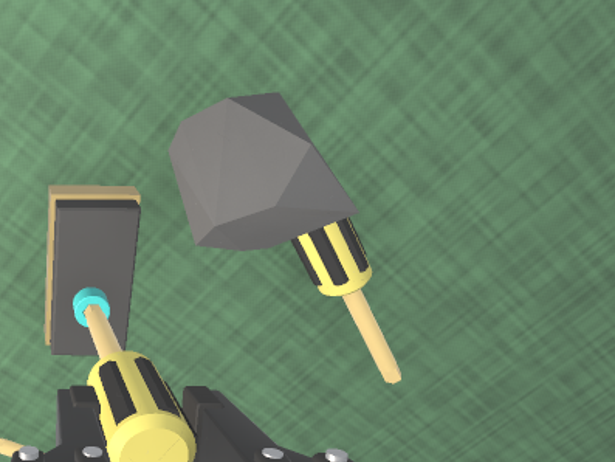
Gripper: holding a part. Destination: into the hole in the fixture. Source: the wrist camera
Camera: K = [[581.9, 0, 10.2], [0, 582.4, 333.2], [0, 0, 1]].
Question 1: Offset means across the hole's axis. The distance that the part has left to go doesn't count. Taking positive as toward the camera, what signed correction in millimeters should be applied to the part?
-1.3 mm

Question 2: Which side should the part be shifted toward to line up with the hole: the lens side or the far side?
the far side

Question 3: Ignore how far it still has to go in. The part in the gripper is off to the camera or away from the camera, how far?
To the camera, 1.3 mm.

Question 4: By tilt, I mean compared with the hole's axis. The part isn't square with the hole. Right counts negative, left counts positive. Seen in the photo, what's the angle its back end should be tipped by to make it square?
3°

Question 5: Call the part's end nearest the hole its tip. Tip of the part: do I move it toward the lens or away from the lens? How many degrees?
Toward the lens, 5°

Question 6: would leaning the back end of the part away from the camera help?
yes
